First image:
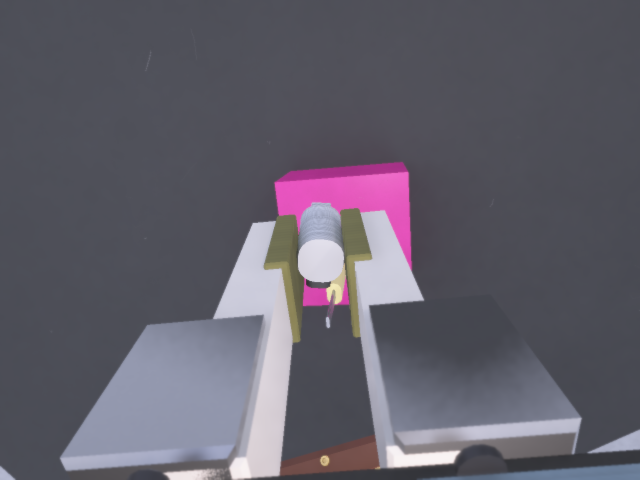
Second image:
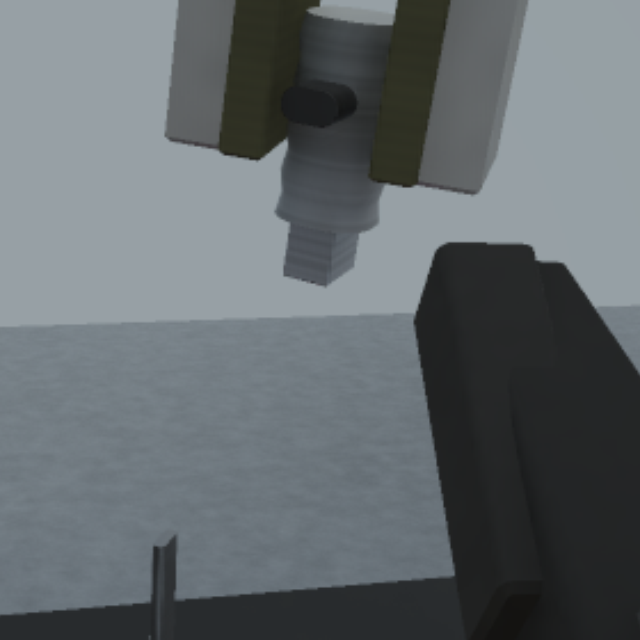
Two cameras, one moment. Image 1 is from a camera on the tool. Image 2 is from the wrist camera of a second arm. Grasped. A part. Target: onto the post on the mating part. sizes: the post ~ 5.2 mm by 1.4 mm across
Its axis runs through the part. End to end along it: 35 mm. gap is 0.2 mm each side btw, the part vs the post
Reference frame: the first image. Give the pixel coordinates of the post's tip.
(327, 322)
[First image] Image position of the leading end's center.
(320, 216)
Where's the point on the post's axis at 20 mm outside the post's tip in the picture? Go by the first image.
(322, 347)
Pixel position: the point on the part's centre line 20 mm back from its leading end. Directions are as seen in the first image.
(320, 239)
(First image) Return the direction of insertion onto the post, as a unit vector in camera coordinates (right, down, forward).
[0.12, -0.30, 0.95]
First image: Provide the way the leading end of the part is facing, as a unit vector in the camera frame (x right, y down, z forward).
[0.00, -0.40, 0.92]
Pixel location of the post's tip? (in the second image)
(165, 537)
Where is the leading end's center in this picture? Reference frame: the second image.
(318, 272)
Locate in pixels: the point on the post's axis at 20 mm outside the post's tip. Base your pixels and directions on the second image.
(170, 356)
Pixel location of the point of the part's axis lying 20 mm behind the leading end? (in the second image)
(340, 129)
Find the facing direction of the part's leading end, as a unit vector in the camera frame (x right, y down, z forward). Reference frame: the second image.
[-0.09, 0.91, 0.40]
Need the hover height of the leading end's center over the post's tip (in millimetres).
20.1
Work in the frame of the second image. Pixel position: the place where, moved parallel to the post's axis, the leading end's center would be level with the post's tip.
(310, 411)
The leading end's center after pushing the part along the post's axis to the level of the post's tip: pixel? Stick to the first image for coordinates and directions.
(326, 204)
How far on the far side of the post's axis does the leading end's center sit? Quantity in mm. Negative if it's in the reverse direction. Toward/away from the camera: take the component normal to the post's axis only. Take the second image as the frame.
49.6
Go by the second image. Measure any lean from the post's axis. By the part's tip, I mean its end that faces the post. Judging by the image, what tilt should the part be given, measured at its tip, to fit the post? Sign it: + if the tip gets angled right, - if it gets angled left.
5°
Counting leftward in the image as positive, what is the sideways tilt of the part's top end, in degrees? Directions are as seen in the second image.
-5°
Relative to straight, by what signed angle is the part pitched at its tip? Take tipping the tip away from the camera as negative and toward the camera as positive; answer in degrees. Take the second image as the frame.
-8°
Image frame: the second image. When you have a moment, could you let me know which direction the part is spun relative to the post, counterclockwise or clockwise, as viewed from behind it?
Clockwise
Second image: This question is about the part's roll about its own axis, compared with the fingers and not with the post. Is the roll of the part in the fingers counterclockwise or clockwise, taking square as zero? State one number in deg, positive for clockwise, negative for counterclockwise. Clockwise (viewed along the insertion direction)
9
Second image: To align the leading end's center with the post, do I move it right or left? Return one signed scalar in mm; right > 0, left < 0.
-16.8
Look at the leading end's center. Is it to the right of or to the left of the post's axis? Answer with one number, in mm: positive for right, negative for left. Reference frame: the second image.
16.8
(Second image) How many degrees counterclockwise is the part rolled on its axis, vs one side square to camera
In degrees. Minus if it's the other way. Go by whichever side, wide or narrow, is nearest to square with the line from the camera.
-19
